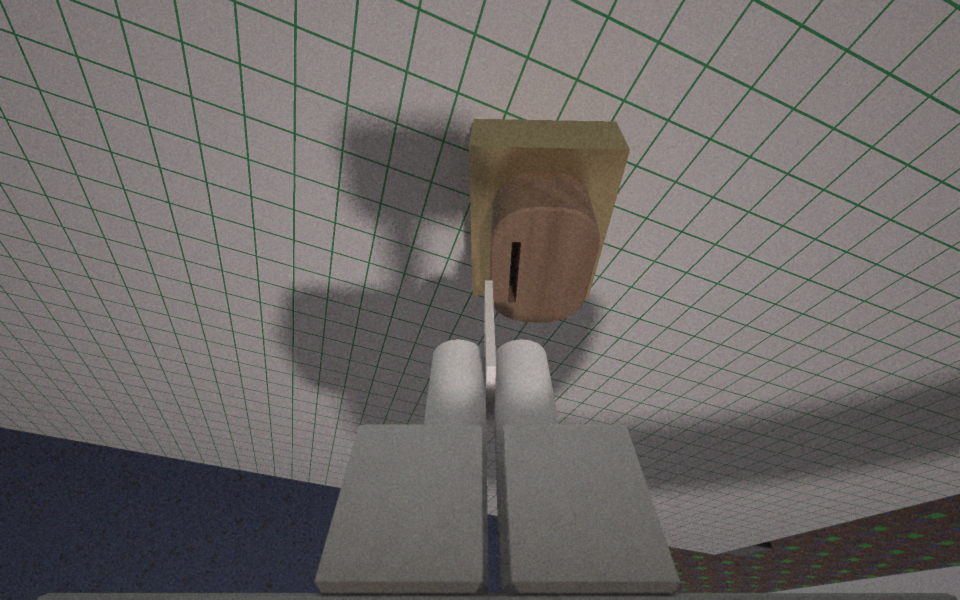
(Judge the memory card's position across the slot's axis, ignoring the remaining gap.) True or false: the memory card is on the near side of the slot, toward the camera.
False
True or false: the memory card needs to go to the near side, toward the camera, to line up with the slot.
True
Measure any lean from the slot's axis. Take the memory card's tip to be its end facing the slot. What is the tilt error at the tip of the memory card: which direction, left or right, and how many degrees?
Left, 4°
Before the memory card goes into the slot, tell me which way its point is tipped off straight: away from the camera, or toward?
Away
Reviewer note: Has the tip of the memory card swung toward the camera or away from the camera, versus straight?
The tip has swung 7° away from the camera.
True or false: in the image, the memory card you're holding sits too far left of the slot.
True
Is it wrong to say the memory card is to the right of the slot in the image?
Yes
